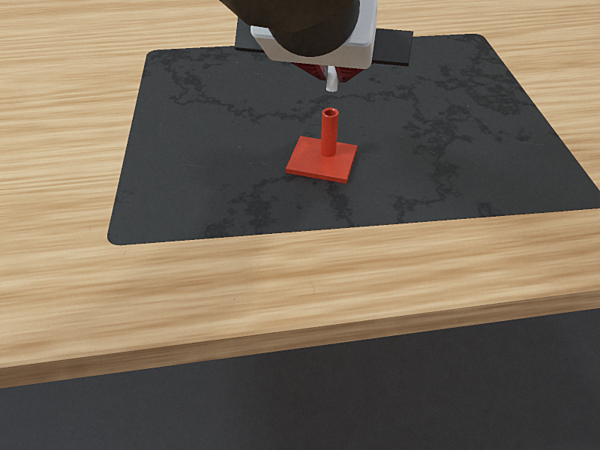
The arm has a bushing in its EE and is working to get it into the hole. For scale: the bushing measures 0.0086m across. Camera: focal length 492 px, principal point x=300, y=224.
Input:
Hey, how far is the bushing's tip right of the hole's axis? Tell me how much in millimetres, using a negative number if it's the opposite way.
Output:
0.1
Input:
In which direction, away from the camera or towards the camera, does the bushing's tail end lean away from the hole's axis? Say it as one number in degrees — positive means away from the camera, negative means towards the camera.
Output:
12
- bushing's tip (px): x=331, y=89
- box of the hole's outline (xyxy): [325, 109, 335, 115]
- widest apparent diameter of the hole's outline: 11 px
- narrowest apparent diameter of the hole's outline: 6 px
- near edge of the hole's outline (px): x=330, y=115
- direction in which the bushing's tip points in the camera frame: [-0.05, 0.81, 0.58]
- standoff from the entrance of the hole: 20.3 mm
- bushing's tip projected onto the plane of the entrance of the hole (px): x=330, y=111
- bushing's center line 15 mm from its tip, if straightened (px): x=332, y=72
